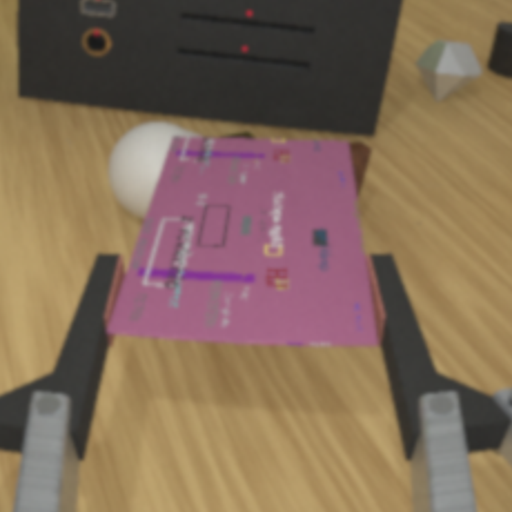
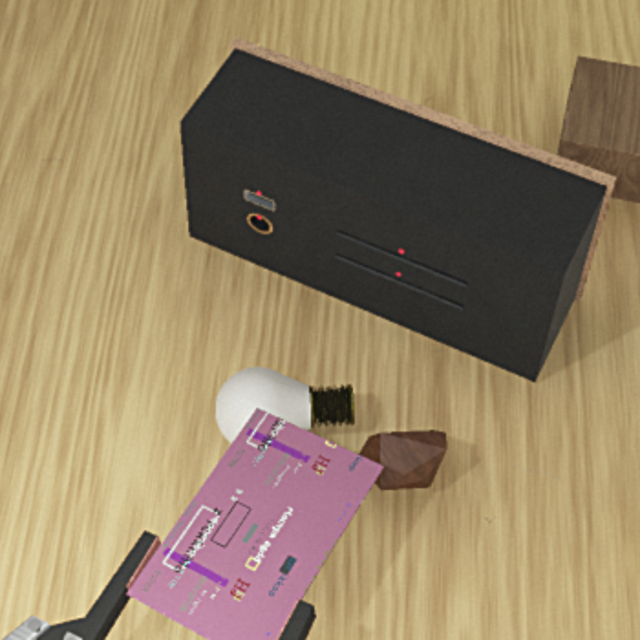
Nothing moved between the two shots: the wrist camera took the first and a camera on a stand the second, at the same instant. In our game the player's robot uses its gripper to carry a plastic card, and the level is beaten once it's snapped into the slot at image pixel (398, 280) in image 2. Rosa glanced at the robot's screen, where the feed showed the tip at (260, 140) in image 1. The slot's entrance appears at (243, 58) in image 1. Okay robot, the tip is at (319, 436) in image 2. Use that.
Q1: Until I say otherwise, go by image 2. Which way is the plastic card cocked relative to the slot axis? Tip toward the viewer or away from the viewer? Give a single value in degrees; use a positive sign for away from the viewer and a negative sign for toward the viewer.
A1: -1
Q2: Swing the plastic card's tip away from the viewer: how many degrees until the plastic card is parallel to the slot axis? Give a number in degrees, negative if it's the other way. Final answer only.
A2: +1
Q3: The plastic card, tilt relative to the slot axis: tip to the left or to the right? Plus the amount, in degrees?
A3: 4 degrees right
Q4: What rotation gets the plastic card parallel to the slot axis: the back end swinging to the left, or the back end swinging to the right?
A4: Right
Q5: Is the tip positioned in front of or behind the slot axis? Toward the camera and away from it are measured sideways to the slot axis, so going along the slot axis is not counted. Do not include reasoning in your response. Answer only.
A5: In front
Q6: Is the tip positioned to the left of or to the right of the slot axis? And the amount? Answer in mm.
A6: 3.1 mm right
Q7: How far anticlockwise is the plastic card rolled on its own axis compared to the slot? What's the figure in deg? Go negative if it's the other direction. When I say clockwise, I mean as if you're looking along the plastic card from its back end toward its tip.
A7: +7
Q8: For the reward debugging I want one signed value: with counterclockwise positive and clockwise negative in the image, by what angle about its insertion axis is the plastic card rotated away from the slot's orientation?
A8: 7°
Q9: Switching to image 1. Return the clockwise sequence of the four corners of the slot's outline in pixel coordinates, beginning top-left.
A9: (178, 49), (308, 63), (307, 68), (178, 54)
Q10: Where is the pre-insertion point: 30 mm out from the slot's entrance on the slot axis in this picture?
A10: (243, 87)
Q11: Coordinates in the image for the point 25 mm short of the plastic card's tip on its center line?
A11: (256, 182)
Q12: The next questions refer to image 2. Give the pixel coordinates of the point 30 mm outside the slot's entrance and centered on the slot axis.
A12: (366, 336)
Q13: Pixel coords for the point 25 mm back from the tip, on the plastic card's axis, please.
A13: (284, 489)
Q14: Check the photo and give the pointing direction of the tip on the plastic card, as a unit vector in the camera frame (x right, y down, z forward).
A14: [0.53, -0.67, 0.51]
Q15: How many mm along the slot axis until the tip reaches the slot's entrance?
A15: 81.3 mm
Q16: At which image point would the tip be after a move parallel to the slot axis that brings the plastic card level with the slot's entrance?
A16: (409, 276)
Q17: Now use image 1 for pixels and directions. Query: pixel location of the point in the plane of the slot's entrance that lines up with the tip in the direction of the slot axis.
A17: (256, 46)
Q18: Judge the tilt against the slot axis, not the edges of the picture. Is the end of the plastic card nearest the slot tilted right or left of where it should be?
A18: right
